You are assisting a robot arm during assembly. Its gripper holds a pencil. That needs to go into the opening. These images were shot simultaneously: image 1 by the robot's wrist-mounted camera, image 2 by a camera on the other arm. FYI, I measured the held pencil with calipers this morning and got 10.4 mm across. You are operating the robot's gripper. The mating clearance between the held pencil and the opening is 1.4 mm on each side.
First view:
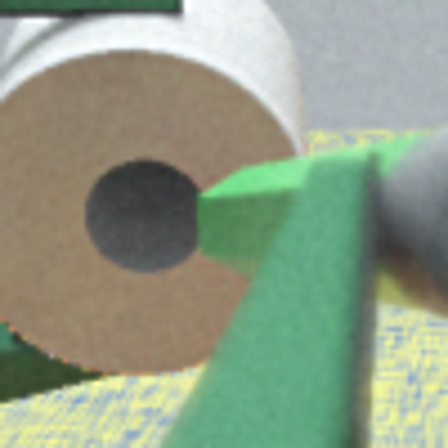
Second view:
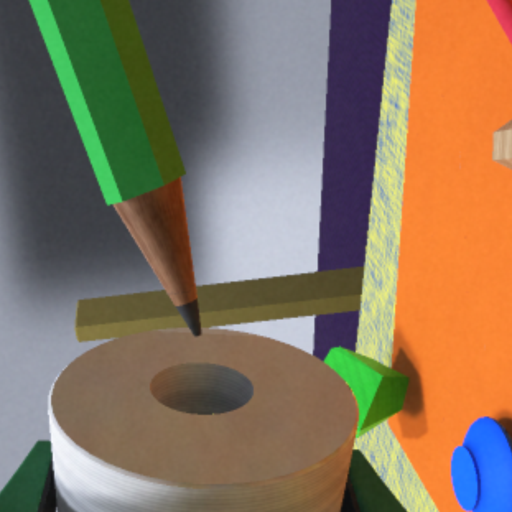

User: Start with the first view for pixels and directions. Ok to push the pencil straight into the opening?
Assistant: Not yet. Swing the pencil's rear end 6° left and 23° away from the camera, pivoting on its leading end. Shift the pencil 8 mm left and 1 mm away from the camera. Then slide it straight in.
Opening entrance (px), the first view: (145, 216)
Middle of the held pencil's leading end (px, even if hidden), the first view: (218, 223)
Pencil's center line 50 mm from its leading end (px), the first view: (299, 223)
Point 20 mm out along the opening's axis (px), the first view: (135, 292)
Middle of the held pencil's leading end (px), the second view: (198, 335)
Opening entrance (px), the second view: (201, 387)
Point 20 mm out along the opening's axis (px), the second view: (210, 229)
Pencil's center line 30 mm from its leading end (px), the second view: (114, 100)
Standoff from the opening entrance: 3 mm
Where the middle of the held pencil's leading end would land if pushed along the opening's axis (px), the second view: (197, 358)
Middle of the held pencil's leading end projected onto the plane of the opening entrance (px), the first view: (219, 211)
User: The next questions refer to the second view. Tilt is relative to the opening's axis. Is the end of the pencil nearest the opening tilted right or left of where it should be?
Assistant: right
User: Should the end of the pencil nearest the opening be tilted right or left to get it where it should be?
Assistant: left
